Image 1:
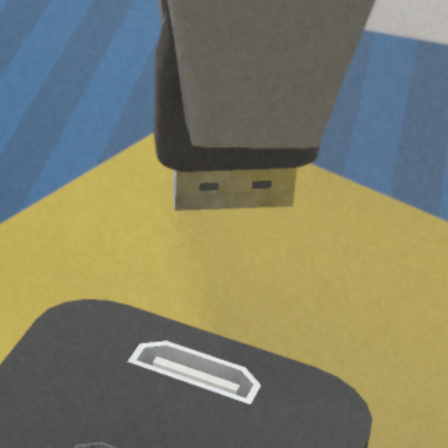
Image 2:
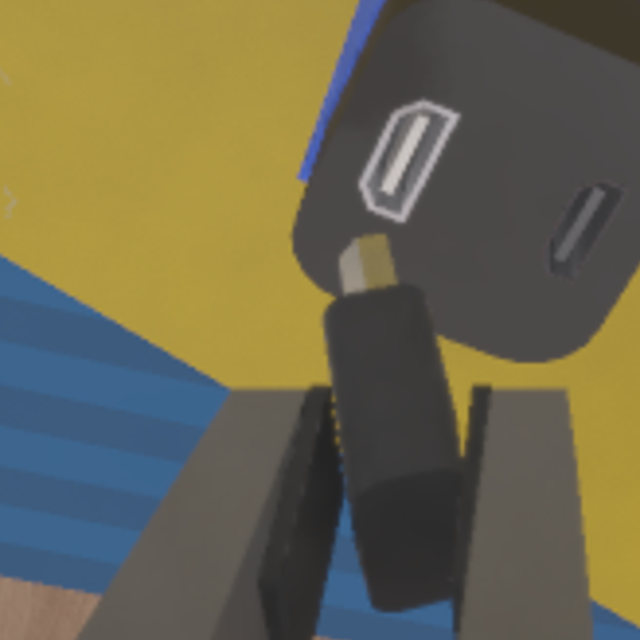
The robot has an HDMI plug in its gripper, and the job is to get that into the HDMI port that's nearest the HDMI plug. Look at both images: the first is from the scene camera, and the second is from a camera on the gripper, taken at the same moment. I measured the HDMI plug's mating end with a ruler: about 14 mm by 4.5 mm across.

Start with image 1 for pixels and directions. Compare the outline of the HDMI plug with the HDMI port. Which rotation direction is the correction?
Clockwise
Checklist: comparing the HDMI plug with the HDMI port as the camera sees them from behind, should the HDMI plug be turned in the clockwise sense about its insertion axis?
Yes
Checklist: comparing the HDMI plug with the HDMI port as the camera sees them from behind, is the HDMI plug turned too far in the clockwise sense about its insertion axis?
No
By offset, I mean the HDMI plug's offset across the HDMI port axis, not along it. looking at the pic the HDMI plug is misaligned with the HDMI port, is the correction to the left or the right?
to the left
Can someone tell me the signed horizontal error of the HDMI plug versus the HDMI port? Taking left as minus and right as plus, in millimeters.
+1.0 mm
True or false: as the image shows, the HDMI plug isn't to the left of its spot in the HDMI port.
True
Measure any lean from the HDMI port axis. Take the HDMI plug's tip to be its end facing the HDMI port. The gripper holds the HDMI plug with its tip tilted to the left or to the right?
The tip is tilted to the right.
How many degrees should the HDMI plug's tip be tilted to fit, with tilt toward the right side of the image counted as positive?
-3°
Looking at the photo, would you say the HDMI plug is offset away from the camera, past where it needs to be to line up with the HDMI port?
Yes
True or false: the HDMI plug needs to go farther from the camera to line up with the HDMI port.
False
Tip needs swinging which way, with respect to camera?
Toward the camera.
